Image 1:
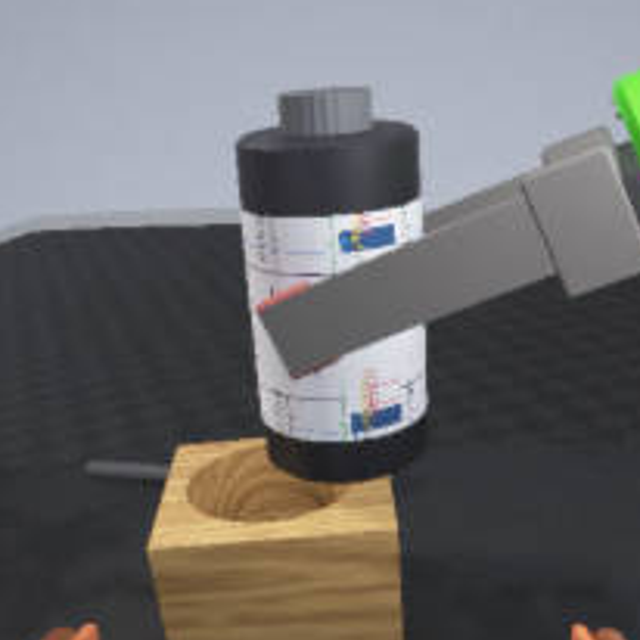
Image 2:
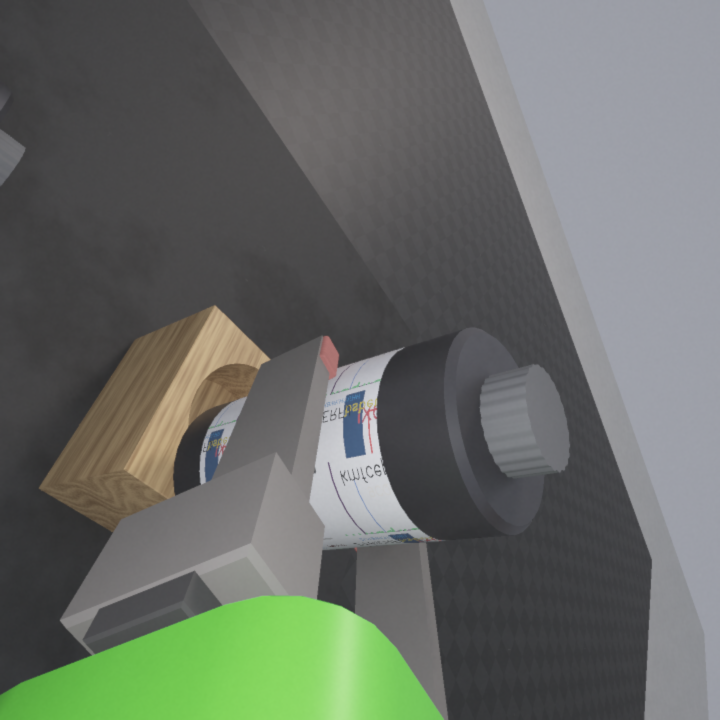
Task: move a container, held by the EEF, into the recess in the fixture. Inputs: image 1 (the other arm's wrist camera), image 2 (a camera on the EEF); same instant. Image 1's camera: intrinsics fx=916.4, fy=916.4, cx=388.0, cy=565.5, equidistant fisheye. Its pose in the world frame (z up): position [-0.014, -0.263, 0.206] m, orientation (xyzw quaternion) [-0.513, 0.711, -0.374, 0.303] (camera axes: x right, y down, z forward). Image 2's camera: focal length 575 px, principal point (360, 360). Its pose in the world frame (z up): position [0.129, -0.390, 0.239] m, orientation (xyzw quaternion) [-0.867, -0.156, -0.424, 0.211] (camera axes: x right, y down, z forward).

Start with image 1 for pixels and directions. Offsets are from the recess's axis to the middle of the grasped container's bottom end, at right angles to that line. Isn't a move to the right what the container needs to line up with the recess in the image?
No

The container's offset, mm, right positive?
28 mm

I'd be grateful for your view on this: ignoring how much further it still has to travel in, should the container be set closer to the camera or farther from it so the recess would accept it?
farther

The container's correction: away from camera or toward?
Away from the camera.

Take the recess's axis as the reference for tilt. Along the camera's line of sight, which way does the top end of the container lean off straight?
Toward the camera

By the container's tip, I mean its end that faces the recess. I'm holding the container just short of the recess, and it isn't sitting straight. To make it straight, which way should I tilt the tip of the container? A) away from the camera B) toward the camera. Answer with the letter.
B
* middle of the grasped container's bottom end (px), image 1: (347, 448)
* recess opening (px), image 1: (271, 479)
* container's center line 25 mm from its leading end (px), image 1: (342, 381)
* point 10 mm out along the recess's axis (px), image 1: (268, 454)
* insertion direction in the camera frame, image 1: [0.05, 0.84, 0.54]
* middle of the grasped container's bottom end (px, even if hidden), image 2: (234, 478)
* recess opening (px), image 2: (248, 434)
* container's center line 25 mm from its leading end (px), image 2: (281, 469)
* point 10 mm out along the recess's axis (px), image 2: (265, 431)
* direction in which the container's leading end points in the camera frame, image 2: [-0.78, 0.25, 0.57]
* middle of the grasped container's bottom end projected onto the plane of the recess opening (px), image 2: (209, 482)
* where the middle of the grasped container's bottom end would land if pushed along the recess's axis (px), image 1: (349, 484)

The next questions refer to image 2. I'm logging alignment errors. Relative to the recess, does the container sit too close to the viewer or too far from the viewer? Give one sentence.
It sits too close to the viewer.

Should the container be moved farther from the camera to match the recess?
Yes
